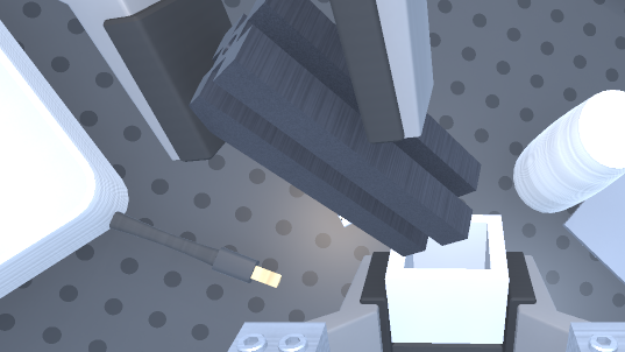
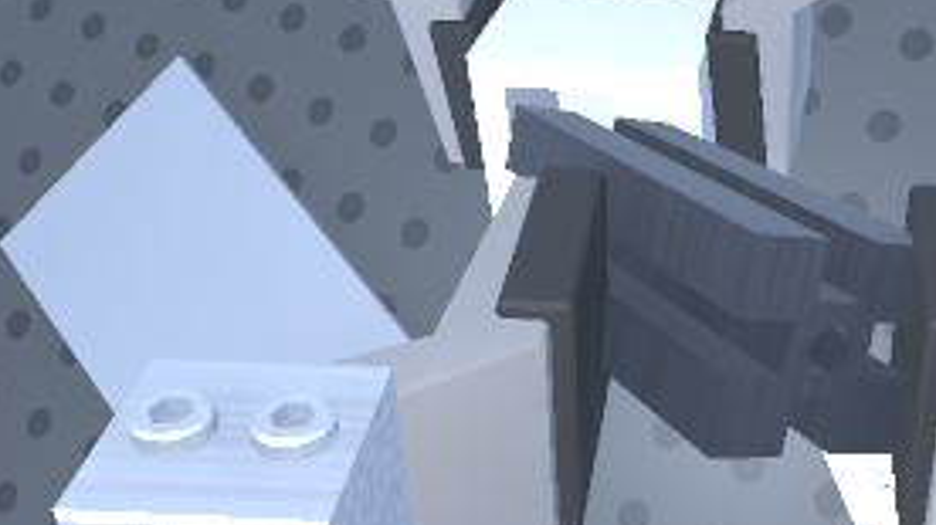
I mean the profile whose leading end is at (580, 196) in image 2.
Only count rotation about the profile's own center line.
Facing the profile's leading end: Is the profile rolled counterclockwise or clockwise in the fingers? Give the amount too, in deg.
counterclockwise, 10.4°
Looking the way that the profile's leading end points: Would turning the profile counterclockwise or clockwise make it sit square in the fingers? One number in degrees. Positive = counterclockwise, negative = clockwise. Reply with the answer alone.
10.4
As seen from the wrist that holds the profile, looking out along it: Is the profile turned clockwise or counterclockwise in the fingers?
clockwise
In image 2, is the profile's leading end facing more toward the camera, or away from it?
away
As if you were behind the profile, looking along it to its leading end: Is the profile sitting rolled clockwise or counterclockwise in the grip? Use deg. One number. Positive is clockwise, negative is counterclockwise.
10.4
